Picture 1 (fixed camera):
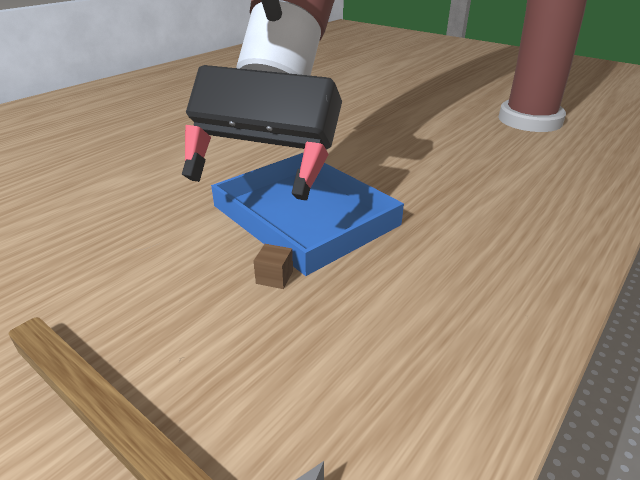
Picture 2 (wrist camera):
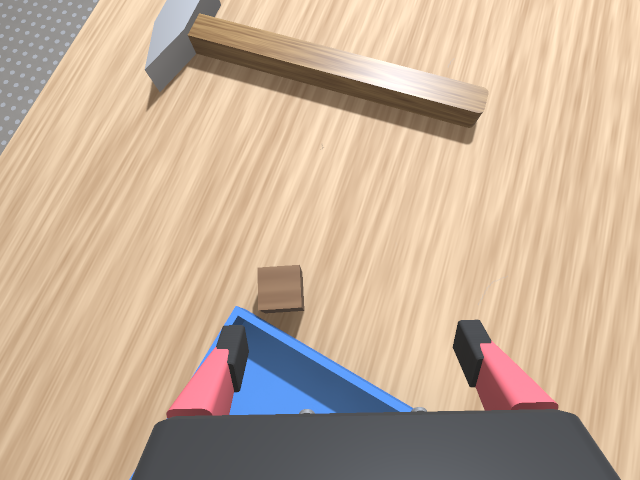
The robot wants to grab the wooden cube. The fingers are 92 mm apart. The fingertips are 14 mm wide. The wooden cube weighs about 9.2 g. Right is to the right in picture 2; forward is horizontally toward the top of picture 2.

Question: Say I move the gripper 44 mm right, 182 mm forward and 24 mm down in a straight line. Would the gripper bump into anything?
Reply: No.
